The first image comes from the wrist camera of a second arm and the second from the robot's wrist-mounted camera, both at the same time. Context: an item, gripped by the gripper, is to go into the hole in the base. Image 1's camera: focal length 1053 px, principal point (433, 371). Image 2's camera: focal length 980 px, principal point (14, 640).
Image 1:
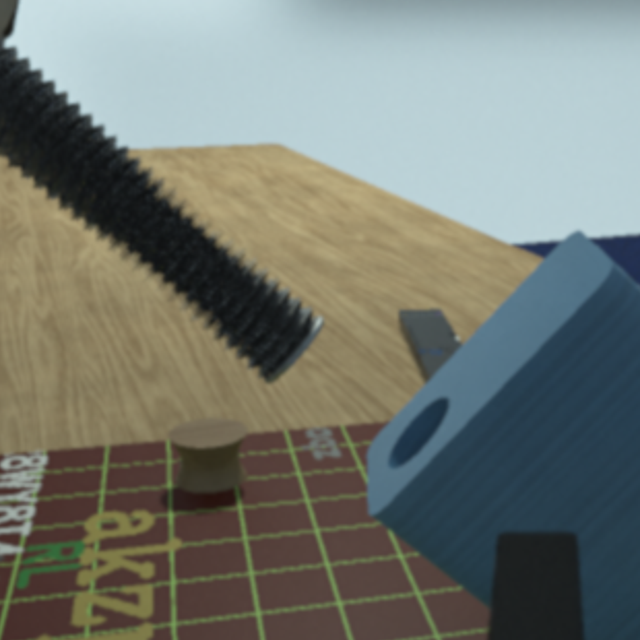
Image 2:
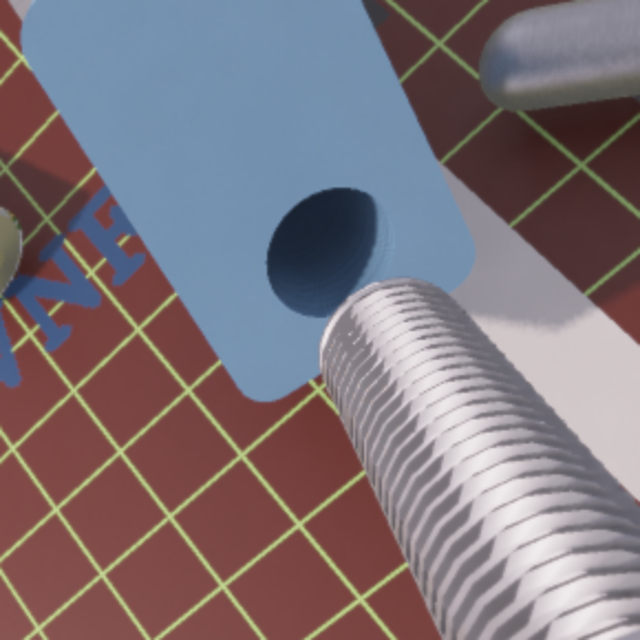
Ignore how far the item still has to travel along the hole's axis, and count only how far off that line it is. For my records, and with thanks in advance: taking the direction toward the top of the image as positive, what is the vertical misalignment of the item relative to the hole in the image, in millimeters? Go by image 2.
-3.5 mm
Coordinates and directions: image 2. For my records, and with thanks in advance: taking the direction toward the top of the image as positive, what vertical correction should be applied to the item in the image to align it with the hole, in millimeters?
+3.5 mm
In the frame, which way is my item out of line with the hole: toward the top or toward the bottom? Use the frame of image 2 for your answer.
bottom
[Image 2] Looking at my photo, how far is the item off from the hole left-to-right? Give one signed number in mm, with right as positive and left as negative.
+1.8 mm
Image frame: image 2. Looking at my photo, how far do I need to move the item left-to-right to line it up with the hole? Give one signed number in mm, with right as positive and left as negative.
-1.8 mm
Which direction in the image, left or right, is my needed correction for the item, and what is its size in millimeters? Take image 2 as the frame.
Left, 1.8 mm
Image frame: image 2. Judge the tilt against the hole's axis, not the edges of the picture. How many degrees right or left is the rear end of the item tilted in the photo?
2° left.
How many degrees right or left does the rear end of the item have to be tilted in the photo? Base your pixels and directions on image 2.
2° right.
